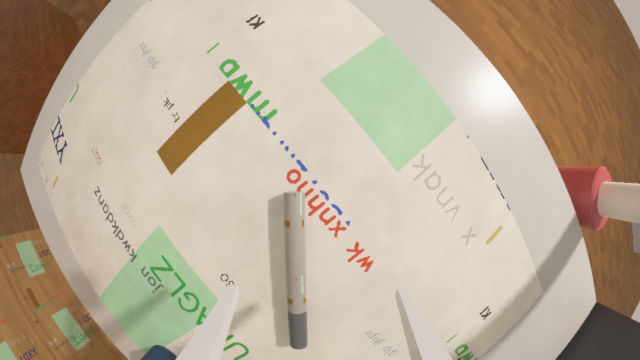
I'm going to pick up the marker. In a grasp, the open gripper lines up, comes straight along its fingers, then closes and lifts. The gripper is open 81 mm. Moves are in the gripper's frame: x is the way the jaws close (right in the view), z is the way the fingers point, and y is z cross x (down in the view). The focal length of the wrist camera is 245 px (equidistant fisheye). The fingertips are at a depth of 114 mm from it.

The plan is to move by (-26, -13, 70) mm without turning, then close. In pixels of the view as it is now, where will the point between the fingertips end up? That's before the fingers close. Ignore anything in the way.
(282, 205)

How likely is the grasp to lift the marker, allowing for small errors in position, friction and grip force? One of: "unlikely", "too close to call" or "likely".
unlikely
